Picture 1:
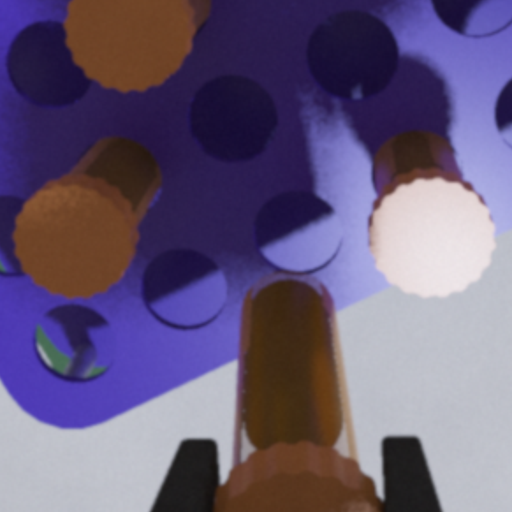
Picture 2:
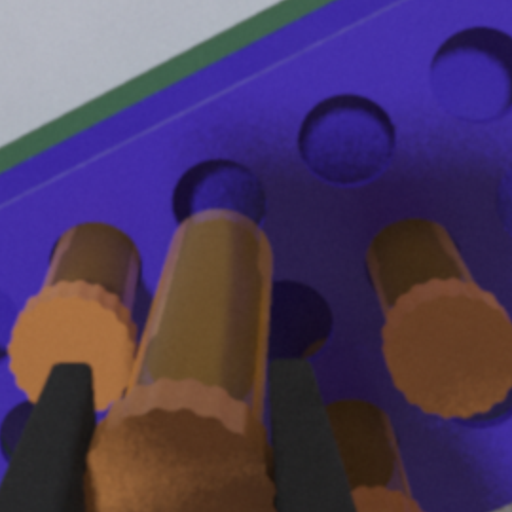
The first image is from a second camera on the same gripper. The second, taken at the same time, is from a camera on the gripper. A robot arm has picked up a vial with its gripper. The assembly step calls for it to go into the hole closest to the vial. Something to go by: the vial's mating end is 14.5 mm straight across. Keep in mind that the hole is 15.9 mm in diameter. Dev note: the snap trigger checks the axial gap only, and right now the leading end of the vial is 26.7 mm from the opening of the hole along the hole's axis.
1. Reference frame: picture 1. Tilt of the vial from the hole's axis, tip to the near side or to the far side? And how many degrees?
far side, 1°
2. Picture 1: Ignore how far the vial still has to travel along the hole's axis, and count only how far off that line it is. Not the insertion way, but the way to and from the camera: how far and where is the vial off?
3 mm too far from the camera
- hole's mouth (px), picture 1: [297, 233]
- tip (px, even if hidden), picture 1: [288, 312]
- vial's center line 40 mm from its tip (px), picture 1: [295, 466]
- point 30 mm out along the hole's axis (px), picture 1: [287, 306]
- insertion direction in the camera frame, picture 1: [0.09, -0.20, 0.98]
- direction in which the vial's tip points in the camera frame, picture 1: [0.01, -0.19, 0.98]
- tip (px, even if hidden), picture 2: [220, 255]
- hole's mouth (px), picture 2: [219, 204]
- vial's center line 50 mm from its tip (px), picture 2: [183, 468]
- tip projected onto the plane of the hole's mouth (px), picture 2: [220, 190]
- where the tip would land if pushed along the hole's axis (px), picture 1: [296, 246]
